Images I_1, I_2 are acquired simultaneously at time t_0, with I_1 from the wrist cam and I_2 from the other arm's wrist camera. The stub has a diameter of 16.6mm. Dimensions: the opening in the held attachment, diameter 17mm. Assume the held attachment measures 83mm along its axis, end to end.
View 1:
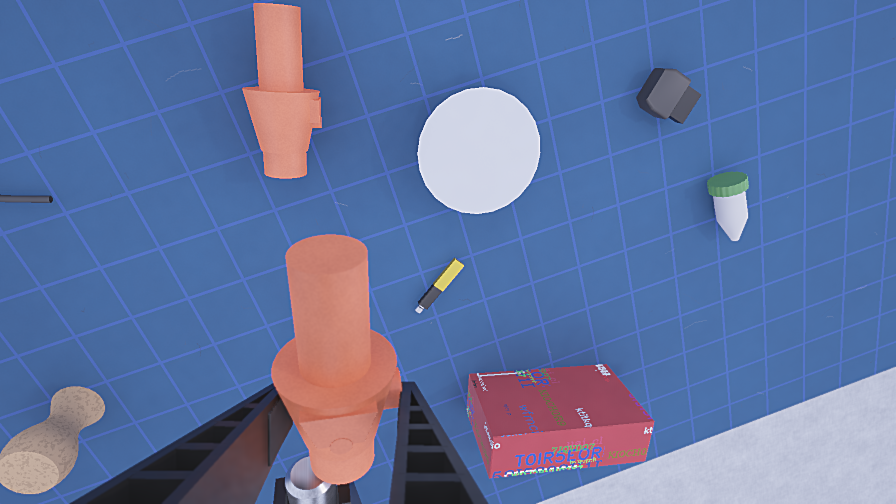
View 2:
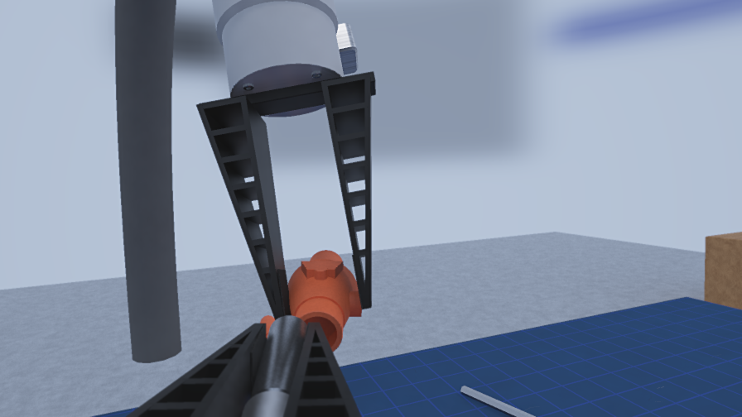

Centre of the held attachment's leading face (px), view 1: [342, 457]
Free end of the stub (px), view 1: [309, 472]
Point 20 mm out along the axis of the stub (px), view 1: [303, 436]
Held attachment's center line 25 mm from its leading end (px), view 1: [338, 405]
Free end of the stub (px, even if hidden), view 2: [289, 330]
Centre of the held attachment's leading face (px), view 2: [317, 334]
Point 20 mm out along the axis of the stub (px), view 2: [294, 305]
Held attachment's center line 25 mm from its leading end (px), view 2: [320, 308]
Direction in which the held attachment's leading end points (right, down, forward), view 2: [0.06, 0.22, -0.97]
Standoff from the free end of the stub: 1.1 mm
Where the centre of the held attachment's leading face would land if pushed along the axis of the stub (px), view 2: [317, 336]
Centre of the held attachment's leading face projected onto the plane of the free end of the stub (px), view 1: [342, 458]
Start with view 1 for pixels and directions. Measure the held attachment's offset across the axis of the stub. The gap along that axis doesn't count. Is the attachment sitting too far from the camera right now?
Yes
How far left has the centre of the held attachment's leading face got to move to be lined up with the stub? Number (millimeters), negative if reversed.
11.7
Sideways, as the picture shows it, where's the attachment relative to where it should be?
Too far right
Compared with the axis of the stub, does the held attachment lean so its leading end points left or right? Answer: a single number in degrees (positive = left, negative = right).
1
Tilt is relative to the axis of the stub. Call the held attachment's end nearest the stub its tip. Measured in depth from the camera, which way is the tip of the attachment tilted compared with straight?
Toward the camera
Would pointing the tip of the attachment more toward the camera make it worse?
Yes
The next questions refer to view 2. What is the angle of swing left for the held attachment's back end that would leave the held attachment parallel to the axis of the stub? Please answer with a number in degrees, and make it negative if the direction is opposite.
1
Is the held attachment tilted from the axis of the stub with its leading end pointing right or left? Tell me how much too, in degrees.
1 degree left
